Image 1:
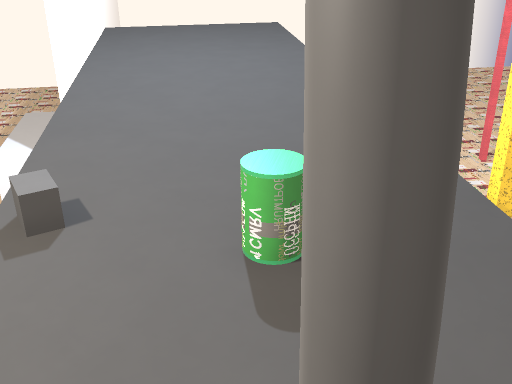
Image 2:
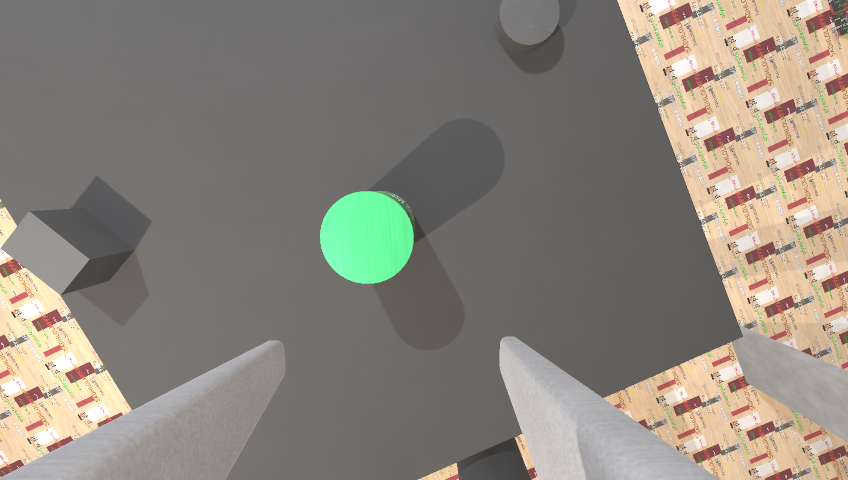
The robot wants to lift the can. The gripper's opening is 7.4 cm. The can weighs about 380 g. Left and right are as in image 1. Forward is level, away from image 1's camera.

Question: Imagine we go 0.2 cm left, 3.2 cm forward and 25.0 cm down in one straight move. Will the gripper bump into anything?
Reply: Yes.
